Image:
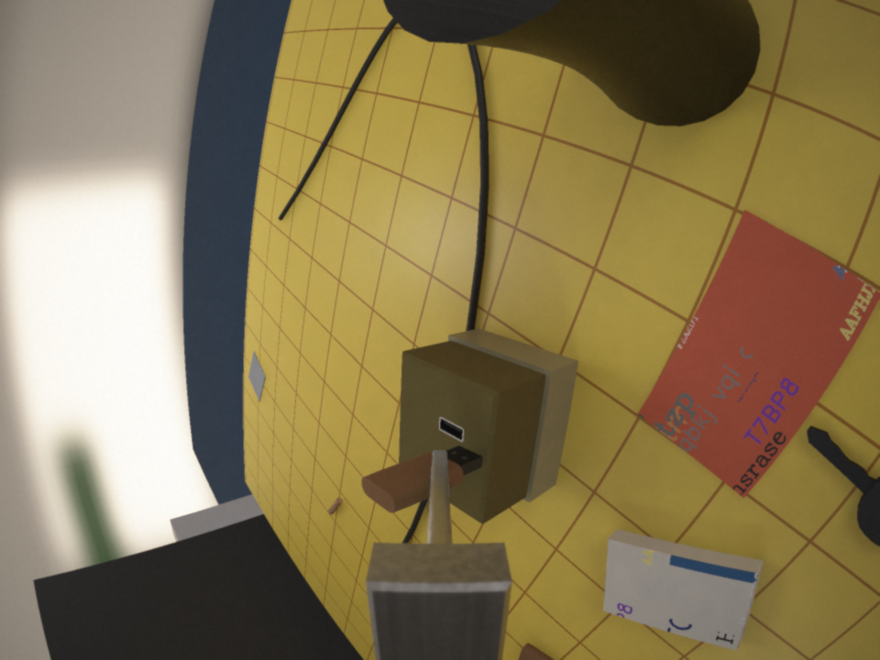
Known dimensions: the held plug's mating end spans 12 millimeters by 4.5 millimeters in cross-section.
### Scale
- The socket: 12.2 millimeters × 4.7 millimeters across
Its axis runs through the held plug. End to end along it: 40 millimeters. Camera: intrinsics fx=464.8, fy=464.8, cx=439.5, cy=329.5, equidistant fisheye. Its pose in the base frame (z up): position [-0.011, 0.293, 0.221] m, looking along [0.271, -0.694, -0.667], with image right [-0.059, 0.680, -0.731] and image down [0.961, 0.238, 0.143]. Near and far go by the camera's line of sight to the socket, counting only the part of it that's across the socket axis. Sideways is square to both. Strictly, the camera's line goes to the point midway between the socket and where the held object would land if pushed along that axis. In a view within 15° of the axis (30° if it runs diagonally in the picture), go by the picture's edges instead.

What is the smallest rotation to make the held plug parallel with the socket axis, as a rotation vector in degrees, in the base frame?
[-2, 0, 0]

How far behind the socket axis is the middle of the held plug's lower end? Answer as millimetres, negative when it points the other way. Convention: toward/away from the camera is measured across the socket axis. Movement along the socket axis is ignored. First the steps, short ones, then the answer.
Leading end at (470, 455), socket at (451, 429)
Gap along the axis ≈ 4.2 mm
Pushed straight in, it lands at (478, 452)
Its miss has a component of 16.1 px toward the viewer
Scale that way ≈ 1.76 px/mm
Offset = 16.1 / 1.76 = 9.1 mm
=> -9.1

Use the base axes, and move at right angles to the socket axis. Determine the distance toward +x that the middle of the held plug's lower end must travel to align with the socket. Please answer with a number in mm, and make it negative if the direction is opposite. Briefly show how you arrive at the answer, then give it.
Move toward the bottom of the picture ≈ -12.0 mm, along [0.77, 0.64, 0.00]
Move away from the viewer ≈ 9.2 mm, along [0.64, -0.77, 0.00]
x: -12.0 × 0.77 + 9.2 × 0.64 = -3.4 mm
=> -3.4

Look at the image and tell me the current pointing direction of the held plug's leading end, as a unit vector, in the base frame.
[0.00, 0.03, -1.00]

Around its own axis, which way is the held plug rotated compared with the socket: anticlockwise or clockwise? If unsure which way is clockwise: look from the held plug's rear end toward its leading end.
Anticlockwise

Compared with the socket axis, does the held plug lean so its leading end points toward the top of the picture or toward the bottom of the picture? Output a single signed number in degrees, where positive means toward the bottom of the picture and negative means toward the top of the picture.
1

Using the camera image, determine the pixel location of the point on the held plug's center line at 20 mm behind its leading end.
(427, 474)

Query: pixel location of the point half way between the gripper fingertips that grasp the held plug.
(439, 467)

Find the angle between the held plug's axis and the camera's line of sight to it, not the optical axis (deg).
51

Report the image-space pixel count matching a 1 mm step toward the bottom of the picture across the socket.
2.6

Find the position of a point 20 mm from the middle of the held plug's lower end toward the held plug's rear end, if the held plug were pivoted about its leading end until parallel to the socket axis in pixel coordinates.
(428, 475)

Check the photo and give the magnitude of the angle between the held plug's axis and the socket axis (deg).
2
